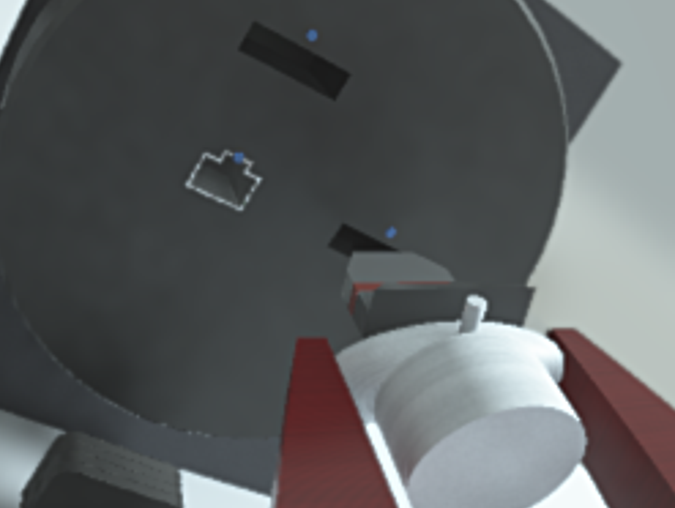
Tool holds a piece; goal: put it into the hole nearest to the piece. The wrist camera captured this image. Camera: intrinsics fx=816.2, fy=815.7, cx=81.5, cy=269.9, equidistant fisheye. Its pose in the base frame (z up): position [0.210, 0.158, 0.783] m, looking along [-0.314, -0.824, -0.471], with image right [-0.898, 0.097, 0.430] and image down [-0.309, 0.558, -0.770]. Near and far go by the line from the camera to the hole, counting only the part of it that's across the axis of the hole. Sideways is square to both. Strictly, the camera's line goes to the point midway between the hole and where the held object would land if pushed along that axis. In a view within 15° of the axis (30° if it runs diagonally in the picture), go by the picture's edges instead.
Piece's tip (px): (381, 259)
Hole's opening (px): (374, 254)
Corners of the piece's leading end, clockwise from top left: (353, 252), (412, 252), (408, 267), (350, 267)
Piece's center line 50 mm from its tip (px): (474, 422)
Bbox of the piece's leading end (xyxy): [350, 252, 412, 267]
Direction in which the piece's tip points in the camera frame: [-0.01, -0.53, 0.85]
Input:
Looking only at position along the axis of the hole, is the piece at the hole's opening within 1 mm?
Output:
No
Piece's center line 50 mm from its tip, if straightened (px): (474, 422)
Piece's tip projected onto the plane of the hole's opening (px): (372, 244)
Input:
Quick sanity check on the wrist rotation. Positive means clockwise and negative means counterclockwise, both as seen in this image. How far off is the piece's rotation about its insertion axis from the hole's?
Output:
-26°
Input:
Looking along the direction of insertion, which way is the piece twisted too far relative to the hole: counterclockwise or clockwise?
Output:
counterclockwise
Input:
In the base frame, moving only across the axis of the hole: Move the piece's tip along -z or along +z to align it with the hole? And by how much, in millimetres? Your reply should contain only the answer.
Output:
-z, 1.7 mm
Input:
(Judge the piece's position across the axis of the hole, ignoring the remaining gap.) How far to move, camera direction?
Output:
2.5 mm away from the camera.
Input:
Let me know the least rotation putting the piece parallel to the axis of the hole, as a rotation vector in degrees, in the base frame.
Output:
[0, 0, 0]
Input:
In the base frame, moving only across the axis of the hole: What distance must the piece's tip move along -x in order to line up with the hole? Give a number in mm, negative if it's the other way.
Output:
1.9
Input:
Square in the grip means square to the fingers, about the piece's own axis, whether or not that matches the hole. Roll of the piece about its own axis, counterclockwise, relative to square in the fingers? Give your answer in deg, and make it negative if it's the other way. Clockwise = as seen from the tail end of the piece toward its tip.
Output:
0
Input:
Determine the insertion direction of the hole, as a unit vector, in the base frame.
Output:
[-0.09, -1.00, 0.00]
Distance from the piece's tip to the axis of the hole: 2.6 mm
